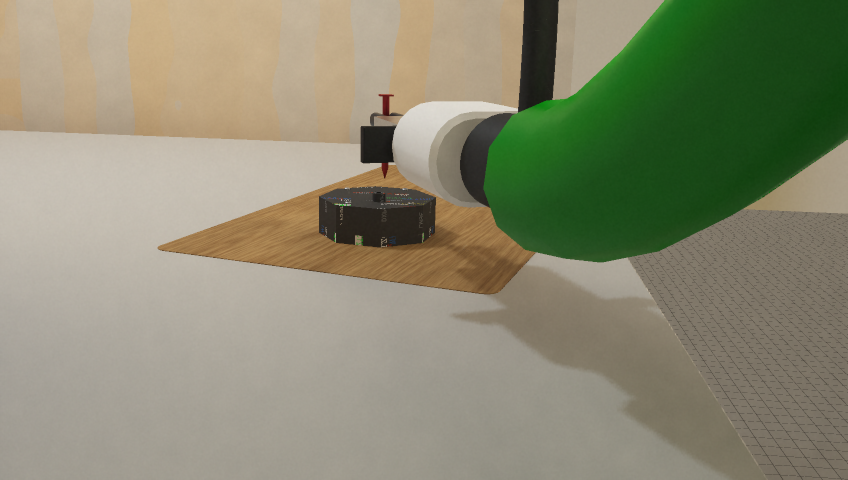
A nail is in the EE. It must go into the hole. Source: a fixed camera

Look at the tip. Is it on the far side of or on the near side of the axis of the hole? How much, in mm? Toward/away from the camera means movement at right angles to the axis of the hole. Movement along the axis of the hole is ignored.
Can't tell exactly from this view: somewhere between 12.0 mm to the near side and 3.0 mm to the far side. A closer look or another angle would help.
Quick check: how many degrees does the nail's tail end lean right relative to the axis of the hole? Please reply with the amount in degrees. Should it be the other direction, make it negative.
0
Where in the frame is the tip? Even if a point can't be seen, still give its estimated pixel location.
(384, 178)
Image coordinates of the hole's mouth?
(379, 192)
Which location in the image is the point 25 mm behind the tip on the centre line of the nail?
(385, 139)
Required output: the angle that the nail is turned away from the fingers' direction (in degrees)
90
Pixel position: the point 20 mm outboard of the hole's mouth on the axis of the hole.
(379, 162)
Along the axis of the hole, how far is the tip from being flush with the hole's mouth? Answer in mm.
10.0 mm
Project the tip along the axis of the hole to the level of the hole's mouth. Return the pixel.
(384, 193)
